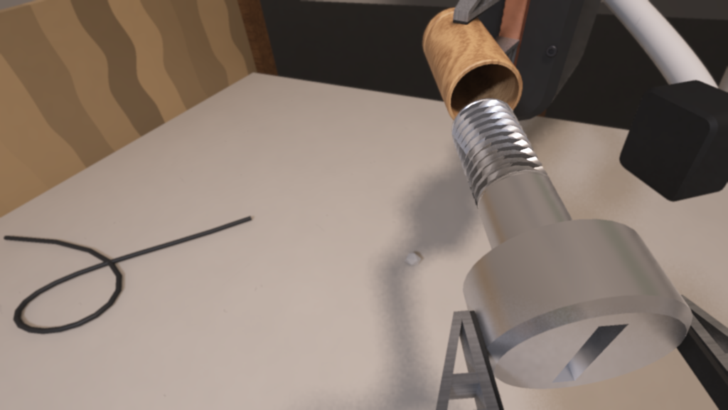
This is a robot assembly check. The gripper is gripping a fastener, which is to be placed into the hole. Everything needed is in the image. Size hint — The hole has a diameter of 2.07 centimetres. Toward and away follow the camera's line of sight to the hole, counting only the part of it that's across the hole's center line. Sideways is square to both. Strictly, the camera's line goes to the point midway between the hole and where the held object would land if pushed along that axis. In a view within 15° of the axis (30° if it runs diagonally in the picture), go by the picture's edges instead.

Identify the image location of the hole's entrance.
[484, 97]

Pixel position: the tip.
[481, 123]

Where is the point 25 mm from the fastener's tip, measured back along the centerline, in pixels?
[504, 176]

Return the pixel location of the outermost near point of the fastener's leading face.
[470, 103]

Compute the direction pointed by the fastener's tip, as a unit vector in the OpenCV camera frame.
[-0.06, -0.73, 0.68]

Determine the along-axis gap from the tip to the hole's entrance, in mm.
0.8

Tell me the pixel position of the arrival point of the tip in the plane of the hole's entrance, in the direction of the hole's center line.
[480, 122]

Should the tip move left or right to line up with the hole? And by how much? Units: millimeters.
4.5 mm right

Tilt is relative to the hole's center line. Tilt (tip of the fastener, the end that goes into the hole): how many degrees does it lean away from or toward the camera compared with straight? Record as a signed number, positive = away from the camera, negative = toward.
-3°

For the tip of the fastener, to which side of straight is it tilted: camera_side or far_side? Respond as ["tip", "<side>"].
["tip", "camera_side"]

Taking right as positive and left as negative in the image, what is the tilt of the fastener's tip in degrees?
2°

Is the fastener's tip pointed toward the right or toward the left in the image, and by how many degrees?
Toward the right, 2°

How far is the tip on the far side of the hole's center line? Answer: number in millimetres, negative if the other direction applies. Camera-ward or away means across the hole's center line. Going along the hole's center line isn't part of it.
+7.8

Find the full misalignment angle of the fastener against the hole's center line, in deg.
3
